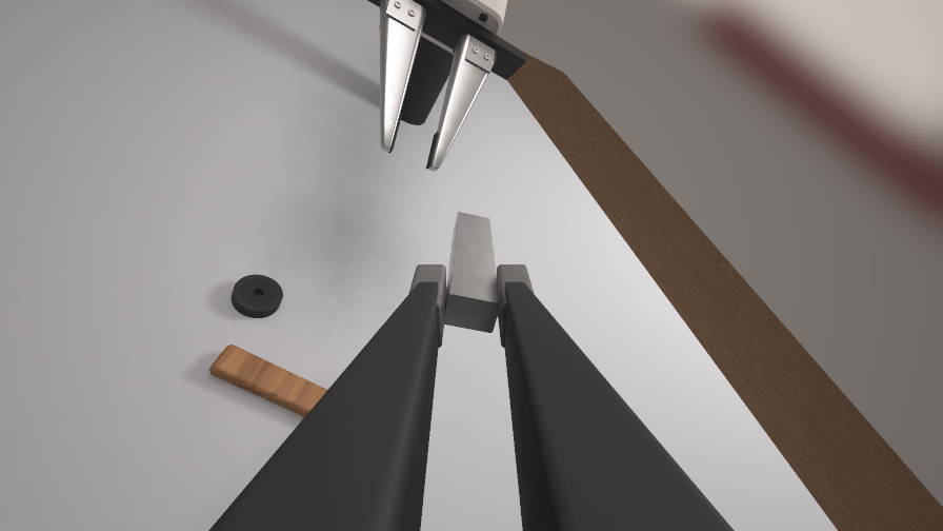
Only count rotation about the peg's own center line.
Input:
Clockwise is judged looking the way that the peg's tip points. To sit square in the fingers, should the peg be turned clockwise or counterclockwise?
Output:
counterclockwise
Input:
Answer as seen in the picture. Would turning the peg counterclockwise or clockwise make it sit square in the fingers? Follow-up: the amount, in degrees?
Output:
counterclockwise, 12.5°
